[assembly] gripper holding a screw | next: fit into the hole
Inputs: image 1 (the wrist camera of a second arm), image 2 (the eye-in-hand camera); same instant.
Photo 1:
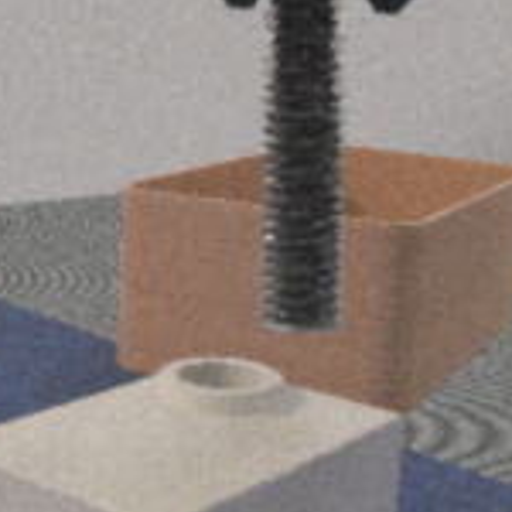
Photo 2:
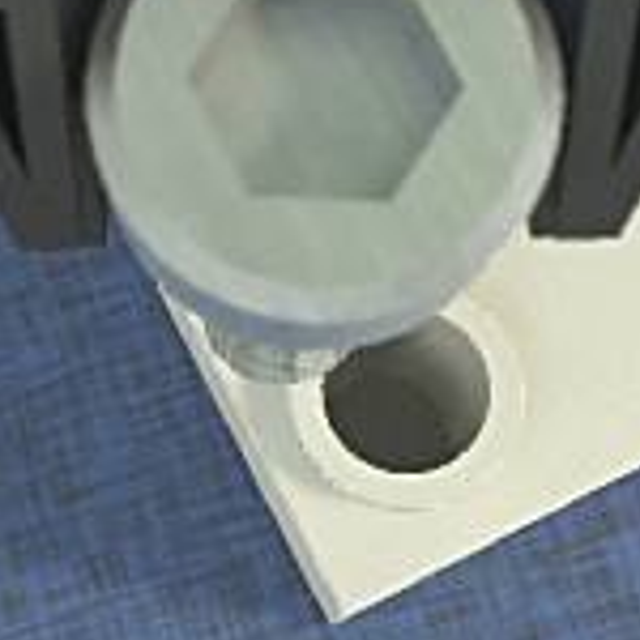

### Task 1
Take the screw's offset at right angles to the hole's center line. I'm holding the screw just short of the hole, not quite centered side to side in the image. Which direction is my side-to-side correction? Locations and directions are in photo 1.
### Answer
Leftward.
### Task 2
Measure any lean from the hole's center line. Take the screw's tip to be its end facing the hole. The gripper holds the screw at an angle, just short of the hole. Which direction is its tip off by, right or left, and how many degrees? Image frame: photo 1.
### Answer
Right, 3 degrees
